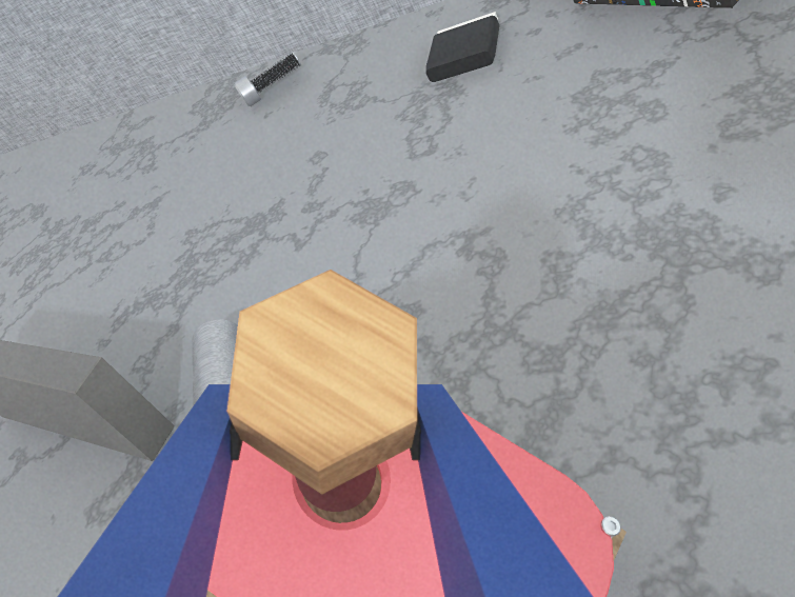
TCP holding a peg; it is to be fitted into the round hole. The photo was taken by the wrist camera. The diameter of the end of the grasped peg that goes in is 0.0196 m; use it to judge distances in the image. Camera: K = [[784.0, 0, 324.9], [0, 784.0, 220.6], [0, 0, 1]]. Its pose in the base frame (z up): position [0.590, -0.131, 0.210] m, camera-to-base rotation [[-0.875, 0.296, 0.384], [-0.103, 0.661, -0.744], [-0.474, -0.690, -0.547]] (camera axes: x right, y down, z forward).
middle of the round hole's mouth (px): (341, 478)
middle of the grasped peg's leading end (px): (335, 469)
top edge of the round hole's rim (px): (340, 437)
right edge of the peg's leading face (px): (376, 469)
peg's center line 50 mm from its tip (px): (328, 403)
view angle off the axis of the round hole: 13°
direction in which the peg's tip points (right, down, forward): [0.04, 0.52, 0.85]
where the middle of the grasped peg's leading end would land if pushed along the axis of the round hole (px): (335, 477)

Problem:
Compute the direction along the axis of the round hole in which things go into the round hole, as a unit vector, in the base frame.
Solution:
[0.48, -0.30, -0.82]

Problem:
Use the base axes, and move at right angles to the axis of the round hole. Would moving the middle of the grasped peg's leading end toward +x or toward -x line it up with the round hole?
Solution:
-x

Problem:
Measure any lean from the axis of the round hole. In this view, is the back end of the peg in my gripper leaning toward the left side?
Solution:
Yes

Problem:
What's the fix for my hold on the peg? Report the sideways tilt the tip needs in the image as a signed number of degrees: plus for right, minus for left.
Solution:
-2°

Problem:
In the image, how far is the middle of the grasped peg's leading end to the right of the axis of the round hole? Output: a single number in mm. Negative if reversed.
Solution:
-1.5

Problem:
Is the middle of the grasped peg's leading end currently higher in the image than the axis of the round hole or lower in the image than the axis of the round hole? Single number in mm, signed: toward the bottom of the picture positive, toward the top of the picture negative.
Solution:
-0.3

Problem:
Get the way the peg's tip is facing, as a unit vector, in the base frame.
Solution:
[0.45, -0.30, -0.84]
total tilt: 2°
